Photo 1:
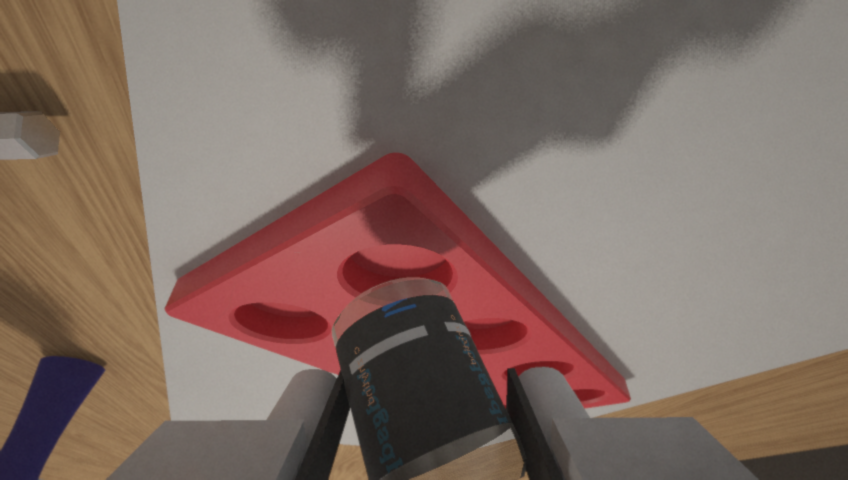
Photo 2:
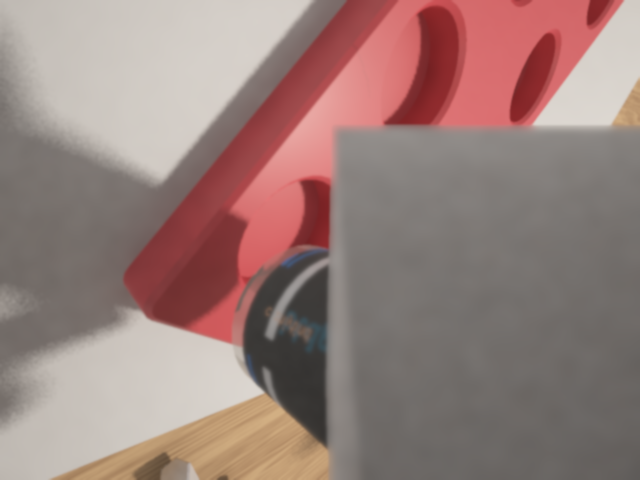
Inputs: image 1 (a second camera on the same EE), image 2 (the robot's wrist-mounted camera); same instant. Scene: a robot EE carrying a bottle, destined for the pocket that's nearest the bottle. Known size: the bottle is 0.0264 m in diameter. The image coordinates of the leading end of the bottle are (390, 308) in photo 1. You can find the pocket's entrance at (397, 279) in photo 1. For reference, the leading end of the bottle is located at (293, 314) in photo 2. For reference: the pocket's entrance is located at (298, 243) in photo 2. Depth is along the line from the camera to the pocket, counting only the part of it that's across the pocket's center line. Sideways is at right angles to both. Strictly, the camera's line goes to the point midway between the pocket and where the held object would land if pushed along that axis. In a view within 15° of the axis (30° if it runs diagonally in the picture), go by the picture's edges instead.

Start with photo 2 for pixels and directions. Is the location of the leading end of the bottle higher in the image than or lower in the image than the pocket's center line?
Lower
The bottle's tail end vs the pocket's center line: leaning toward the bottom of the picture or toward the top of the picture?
Up
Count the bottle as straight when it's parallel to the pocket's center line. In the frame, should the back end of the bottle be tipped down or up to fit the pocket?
down
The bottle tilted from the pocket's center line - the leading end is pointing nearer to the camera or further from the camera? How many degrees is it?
Further, 17.6°
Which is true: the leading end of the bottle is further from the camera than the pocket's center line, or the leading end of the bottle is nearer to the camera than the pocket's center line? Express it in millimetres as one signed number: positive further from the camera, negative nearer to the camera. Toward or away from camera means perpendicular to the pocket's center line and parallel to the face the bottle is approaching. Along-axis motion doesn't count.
-7.3
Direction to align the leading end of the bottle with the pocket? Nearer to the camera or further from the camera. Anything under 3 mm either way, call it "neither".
Further
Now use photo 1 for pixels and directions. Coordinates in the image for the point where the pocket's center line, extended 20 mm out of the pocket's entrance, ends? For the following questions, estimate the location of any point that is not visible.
(394, 351)
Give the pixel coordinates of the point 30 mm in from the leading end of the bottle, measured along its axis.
(443, 453)
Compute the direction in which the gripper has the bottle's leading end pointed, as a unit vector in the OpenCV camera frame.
[-0.36, -0.75, 0.56]
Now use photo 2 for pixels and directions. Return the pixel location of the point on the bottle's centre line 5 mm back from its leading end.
(309, 322)
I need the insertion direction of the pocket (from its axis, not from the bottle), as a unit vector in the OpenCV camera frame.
[-0.66, -0.46, 0.59]
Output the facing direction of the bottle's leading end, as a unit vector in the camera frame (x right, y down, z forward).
[-0.62, -0.15, 0.77]
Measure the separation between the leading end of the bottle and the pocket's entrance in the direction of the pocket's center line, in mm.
15.5 mm
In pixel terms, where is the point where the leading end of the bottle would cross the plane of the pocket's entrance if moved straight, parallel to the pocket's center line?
(247, 271)
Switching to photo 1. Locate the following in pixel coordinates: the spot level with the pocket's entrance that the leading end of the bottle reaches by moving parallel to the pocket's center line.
(393, 250)
